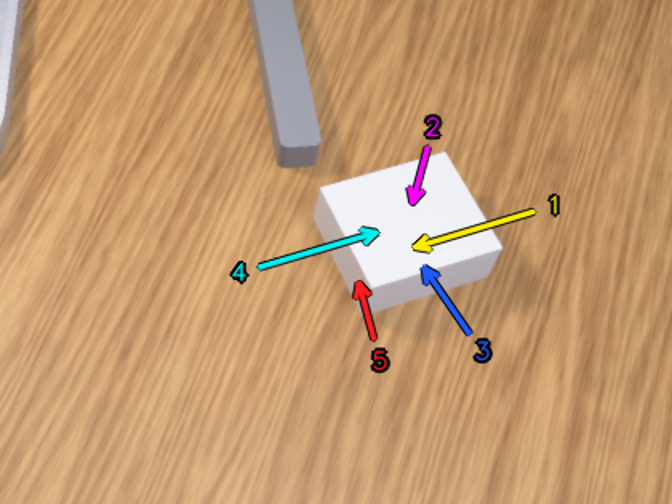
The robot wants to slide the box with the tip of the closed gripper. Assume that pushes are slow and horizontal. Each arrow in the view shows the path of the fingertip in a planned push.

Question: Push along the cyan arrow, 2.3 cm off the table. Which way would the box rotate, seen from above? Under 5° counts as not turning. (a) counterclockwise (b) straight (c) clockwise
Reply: b
